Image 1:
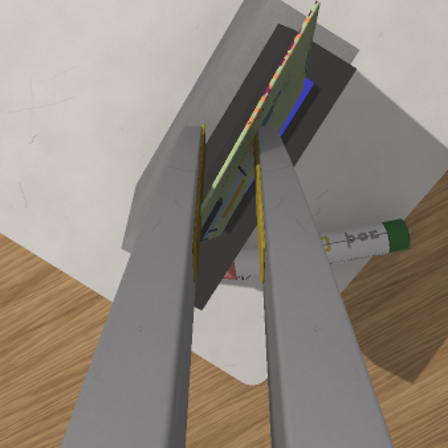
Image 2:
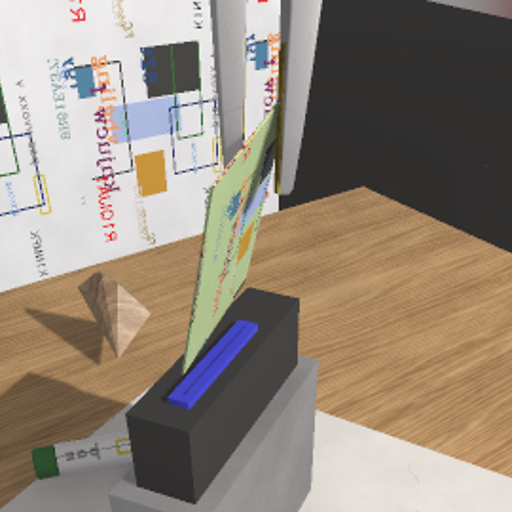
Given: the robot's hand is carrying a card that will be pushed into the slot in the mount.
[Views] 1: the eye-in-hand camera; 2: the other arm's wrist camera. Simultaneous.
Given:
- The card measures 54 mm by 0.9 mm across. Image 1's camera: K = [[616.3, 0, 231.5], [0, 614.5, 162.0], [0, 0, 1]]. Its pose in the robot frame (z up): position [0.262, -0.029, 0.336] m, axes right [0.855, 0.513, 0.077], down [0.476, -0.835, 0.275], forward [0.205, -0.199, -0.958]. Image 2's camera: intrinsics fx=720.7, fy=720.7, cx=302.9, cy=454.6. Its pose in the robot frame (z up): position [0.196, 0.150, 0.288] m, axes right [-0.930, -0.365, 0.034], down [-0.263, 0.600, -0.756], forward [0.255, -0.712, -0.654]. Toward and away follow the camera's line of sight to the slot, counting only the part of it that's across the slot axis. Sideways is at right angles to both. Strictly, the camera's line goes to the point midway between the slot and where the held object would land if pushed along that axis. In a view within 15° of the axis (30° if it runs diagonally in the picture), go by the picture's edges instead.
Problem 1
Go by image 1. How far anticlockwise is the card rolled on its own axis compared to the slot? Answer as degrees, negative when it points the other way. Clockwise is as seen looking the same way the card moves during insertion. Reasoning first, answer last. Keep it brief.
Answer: Across its leading end, its midline runs from (222, 230) to (298, 94)
Matched to the slot, that would run from (220, 229) to (300, 95)
So it's rolled about 2° anticlockwise
Answer: +2

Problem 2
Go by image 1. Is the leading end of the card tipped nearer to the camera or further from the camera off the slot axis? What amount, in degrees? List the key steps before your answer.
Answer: Leading end at (260, 162)
50 mm back along its center line: (255, 145)
If it were straight, that would be at (285, 217)
The difference has a component of 72.6 px nearer to the camera
At about 3.81 px/mm, that's 72.6 / 3.81 = 19.1 mm
Its rear end leans asin(19.1 / 50) = 22° that way, so its leading end points further from the camera
Answer: 22° further

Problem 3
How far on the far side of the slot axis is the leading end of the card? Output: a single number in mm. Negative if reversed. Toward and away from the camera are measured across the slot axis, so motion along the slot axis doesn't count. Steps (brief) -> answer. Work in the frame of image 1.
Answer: Image 1: leading end at (260, 162), slot at (256, 152)
Image 2: leading end at (214, 325), slot at (215, 358)
Let g be the gap along the axis, d the offset away from image 1's camera, and s the offset to the right in image 1
s ≈ 0.1 mm
In image 1 it looks 3.5 mm out along the axis: 0.28 g + 0.96 d = 3.5
In image 2 it looks 12.4 mm out along the axis: 0.84 g + 0.49 d - 0.24 s = 12.4
Solving: g = 15.3 mm, d = -0.8 mm
Answer: -0.8

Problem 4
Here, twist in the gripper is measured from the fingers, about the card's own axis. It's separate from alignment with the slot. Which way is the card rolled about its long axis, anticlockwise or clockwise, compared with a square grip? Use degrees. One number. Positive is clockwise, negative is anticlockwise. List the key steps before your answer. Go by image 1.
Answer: Across its leading end, its midline runs from (222, 230) to (298, 94)
Square in the fingers, that would run from (261, 240) to (260, 85)
So it's rolled about 29° clockwise
Answer: +29
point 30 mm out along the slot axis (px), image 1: (267, 178)
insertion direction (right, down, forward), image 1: [-0.08, -0.28, 0.96]
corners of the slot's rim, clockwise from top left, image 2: (242, 326), (244, 327), (185, 393), (182, 392)
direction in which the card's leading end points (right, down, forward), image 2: [-0.23, 0.48, 0.85]
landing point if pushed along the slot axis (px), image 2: (216, 359)
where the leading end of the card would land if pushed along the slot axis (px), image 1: (255, 150)

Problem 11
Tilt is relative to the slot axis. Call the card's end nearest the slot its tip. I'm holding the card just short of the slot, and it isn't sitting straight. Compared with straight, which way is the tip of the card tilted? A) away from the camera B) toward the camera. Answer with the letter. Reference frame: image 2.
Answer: A
